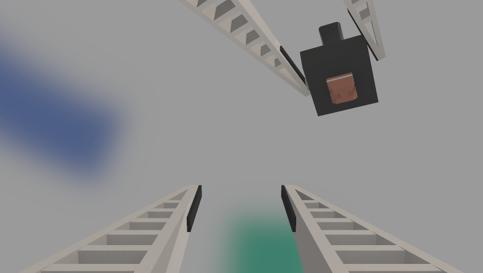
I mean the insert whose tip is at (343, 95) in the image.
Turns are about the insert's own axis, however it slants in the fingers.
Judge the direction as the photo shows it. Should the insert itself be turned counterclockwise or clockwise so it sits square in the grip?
counterclockwise
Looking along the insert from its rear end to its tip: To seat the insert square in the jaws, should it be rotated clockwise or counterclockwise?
clockwise
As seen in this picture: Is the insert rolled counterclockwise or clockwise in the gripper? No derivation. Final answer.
clockwise
